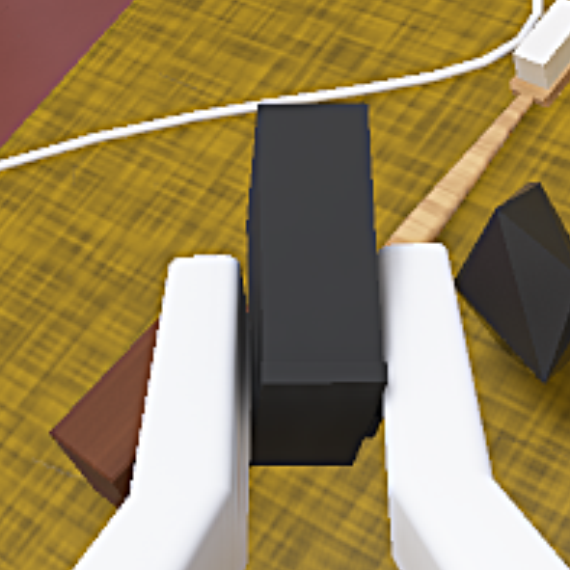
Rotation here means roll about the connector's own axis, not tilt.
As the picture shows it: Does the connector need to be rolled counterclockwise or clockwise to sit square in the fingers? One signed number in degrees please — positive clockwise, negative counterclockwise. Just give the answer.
-8
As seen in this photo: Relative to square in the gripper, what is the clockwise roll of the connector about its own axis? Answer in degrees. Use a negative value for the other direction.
8
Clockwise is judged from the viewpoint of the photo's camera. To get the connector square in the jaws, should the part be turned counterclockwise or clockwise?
Counterclockwise
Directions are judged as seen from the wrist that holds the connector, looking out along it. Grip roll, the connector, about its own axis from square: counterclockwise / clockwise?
Clockwise
